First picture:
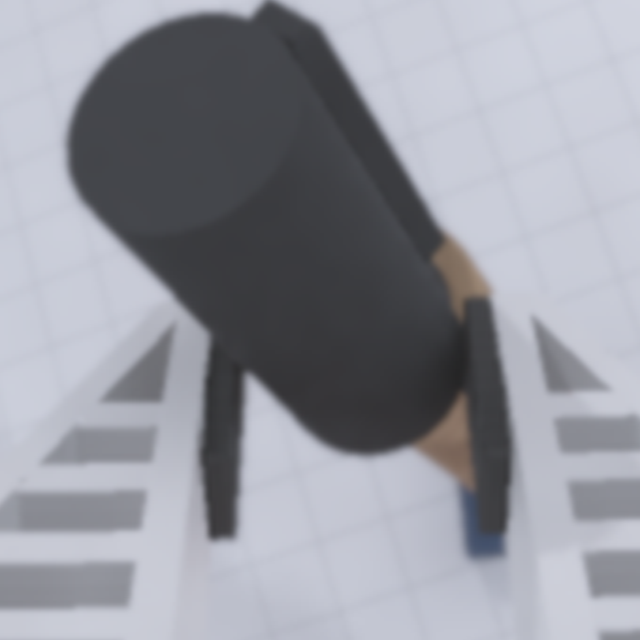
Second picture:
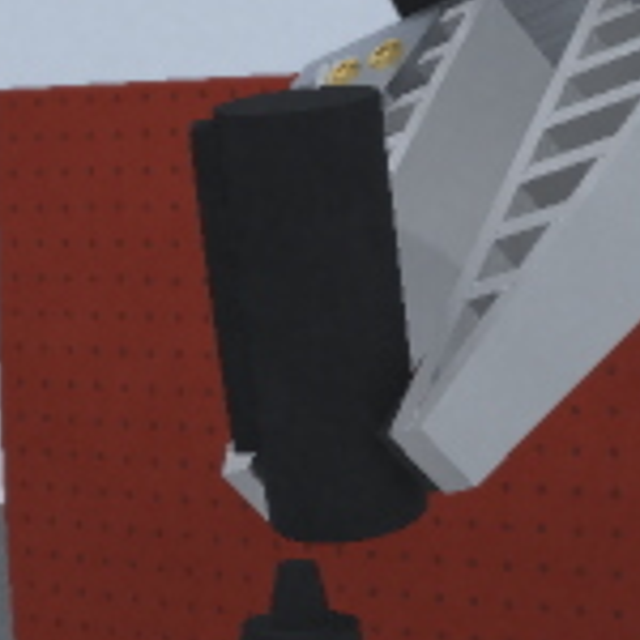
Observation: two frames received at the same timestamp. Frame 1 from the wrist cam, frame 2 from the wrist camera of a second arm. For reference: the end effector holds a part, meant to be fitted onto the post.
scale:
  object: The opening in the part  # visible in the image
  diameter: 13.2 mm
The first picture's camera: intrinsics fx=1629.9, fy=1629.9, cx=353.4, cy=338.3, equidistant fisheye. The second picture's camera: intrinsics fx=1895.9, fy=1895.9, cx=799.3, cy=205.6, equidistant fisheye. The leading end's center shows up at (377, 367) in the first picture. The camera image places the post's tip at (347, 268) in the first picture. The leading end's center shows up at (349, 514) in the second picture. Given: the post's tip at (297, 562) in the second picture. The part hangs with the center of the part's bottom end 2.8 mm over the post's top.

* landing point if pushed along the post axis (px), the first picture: (385, 374)
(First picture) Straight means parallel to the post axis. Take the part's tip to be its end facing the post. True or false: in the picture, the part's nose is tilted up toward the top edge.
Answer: False
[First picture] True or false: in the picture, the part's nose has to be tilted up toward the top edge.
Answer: True
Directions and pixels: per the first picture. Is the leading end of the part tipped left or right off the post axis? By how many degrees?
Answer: right, 4°
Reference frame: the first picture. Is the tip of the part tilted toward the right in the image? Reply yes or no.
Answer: yes
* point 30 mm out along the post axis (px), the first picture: (236, 154)
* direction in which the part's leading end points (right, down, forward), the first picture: [0.31, 0.39, 0.87]
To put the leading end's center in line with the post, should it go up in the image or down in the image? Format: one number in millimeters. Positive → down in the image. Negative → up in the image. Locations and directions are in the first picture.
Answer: -9
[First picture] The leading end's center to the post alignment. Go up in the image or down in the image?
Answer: up
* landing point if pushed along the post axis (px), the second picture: (350, 543)
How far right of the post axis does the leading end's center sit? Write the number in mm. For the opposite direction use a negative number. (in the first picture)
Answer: +3
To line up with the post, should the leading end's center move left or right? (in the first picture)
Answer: left
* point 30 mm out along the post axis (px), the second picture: (285, 232)
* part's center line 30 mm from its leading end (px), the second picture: (308, 207)
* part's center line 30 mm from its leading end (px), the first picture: (240, 195)
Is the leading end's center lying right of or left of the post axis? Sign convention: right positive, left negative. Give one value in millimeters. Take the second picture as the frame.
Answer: +5
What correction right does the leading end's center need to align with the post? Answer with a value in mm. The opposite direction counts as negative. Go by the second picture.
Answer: -5
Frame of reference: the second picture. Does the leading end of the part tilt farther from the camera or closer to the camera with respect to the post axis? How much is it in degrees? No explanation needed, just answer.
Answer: farther, 10°
